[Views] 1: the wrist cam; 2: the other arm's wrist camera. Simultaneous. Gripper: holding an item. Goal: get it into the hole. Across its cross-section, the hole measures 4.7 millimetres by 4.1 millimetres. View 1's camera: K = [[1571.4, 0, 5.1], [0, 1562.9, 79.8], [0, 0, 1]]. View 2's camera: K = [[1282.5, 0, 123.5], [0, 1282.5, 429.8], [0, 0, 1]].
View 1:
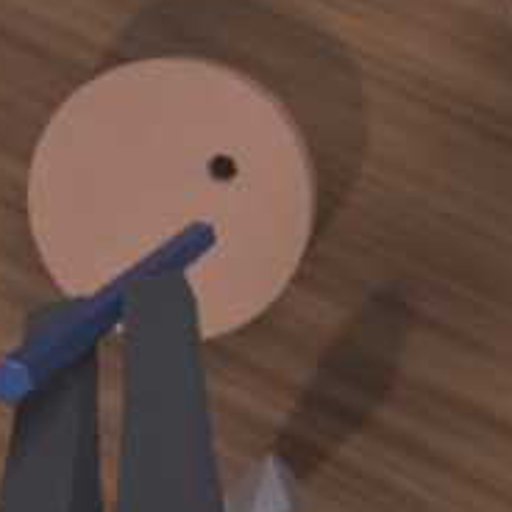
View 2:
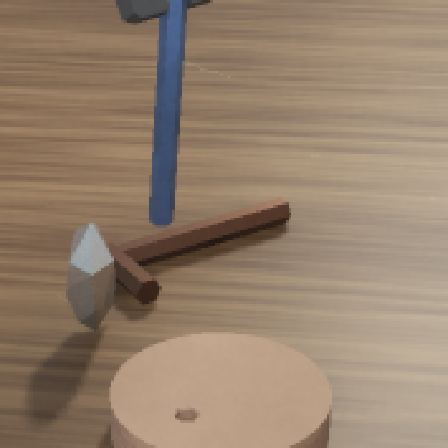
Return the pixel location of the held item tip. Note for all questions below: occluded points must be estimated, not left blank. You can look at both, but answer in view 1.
(201, 236)
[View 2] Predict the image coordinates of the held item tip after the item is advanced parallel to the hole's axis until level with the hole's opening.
(163, 406)
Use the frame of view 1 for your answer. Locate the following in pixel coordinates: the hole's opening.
(221, 169)
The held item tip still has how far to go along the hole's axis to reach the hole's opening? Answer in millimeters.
40 mm
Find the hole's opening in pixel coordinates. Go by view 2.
(186, 414)
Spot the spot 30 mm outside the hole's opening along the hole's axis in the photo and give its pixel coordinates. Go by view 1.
(186, 196)
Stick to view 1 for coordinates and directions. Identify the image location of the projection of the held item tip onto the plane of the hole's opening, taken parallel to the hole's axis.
(245, 194)
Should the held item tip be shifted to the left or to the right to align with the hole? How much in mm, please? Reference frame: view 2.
right, 4 mm
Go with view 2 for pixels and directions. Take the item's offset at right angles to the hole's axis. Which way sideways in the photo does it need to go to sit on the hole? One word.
right
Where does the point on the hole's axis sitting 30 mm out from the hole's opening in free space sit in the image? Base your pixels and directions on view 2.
(186, 277)
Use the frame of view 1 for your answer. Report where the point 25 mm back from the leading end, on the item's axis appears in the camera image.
(145, 279)
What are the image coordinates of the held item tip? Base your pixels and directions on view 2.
(160, 222)
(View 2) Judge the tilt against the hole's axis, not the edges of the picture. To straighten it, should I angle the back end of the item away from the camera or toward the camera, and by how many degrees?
Toward the camera, 3.2 degrees
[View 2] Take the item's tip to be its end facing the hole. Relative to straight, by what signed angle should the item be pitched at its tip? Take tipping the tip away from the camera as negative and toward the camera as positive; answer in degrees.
-3.2°
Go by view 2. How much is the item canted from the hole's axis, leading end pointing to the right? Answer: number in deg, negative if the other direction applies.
-4.0
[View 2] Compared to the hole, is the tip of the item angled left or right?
Left.
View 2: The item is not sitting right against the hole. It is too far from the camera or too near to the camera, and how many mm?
Too far from the camera, by 3 mm.
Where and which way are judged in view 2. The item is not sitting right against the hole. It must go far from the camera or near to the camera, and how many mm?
Near to the camera, by 3 mm.
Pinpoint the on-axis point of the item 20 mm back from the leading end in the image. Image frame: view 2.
(167, 111)
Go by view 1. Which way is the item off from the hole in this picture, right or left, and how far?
Right, 4 mm
